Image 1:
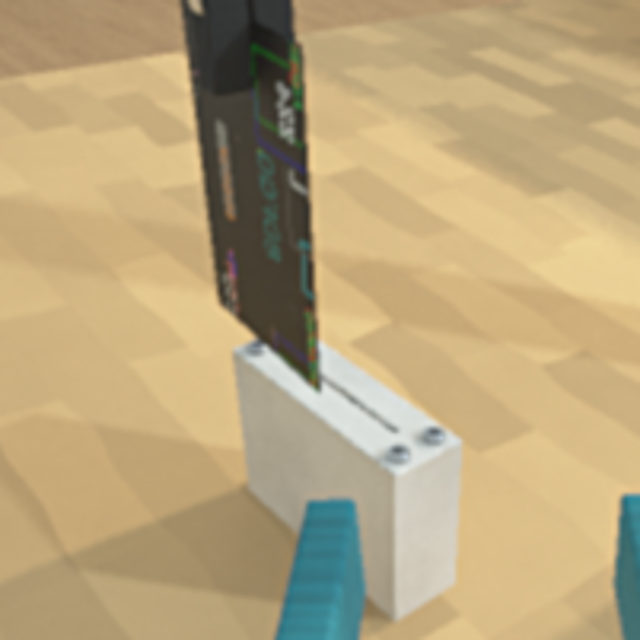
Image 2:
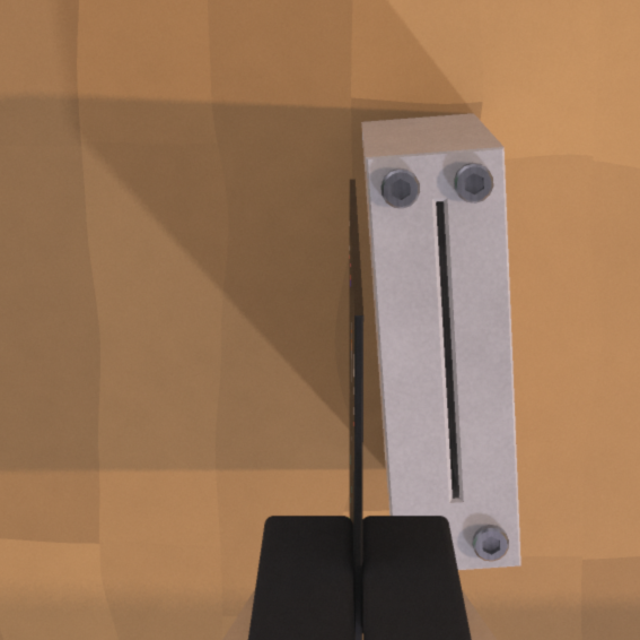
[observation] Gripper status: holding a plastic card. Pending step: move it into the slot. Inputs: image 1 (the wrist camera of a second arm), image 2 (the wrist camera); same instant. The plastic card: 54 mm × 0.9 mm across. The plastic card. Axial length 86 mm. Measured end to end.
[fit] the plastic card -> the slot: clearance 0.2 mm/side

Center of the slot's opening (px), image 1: (336, 386)
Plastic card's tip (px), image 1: (266, 346)
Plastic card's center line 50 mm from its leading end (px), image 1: (250, 169)
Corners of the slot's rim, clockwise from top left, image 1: (281, 348), (285, 347), (396, 428), (392, 430)
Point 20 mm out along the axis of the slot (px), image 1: (333, 327)
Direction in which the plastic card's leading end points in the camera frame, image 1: [-0.07, 0.78, 0.62]
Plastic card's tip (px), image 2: (352, 344)
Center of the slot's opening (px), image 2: (448, 355)
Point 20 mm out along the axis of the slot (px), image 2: (457, 388)
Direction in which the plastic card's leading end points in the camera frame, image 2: [0.00, -0.30, 0.95]
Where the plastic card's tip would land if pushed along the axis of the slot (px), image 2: (351, 319)
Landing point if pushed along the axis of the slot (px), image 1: (271, 395)
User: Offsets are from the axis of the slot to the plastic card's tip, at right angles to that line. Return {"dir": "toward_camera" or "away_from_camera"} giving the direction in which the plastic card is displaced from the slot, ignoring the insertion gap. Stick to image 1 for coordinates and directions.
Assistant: {"dir": "toward_camera"}
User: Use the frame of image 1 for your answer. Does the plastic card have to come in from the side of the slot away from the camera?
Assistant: No
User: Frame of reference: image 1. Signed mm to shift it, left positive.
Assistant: -18.1 mm
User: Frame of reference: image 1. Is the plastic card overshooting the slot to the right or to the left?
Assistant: left
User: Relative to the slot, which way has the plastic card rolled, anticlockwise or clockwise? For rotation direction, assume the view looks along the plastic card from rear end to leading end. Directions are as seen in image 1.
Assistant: Clockwise
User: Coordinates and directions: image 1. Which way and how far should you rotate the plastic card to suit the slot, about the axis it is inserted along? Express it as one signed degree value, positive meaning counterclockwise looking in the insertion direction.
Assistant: +4°
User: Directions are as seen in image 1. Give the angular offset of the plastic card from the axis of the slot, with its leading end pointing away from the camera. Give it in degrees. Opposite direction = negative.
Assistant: 0
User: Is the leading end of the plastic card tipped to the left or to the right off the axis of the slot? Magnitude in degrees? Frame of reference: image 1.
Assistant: 0 degrees
